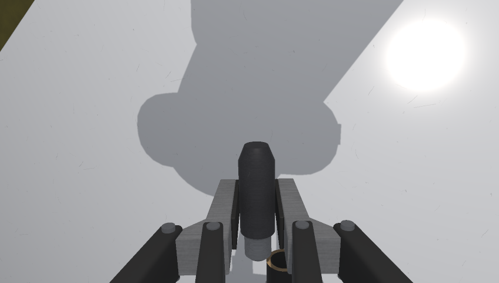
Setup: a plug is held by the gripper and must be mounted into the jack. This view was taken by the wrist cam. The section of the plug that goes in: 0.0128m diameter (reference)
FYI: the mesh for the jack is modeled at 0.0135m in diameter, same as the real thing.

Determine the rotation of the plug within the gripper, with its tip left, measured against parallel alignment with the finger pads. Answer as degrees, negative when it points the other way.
0.0
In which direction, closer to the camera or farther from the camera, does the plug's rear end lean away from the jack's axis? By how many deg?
0.0°
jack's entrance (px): (284, 259)
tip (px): (258, 255)
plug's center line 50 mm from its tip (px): (256, 157)
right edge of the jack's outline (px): (298, 260)
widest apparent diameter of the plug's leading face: 18 px
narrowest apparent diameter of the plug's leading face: 11 px
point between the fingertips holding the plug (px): (257, 192)
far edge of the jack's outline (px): (283, 251)
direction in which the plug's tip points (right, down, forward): [0.02, 0.96, 0.29]
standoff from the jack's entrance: 2 mm
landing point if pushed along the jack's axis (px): (258, 260)
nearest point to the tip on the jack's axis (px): (284, 255)
